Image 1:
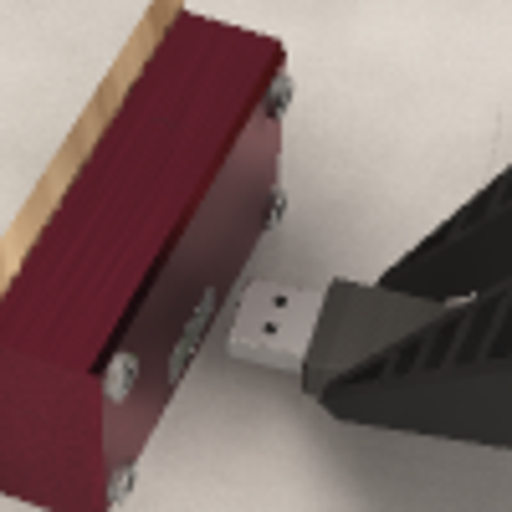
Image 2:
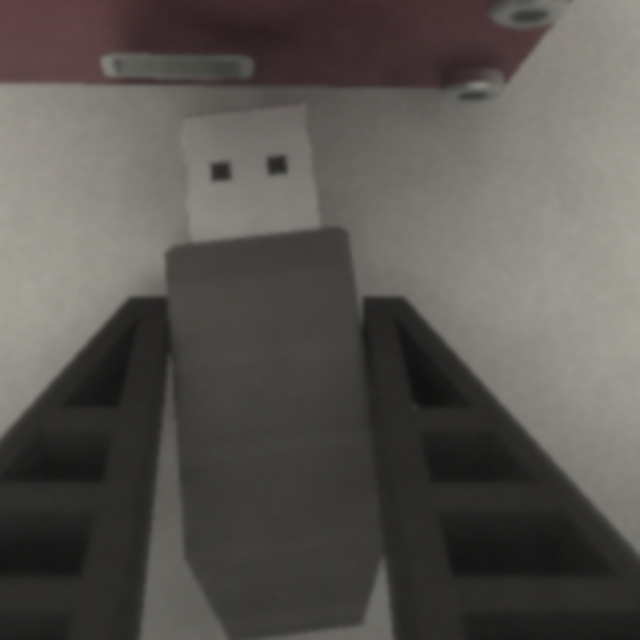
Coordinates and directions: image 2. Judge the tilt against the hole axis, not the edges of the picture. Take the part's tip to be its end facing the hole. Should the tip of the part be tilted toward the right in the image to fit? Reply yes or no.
yes
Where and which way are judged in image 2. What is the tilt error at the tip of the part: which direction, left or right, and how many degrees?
Left, 6°
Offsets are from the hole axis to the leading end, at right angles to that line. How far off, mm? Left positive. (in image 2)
-6.5 mm
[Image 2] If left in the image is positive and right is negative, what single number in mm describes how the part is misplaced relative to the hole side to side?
-6.5 mm
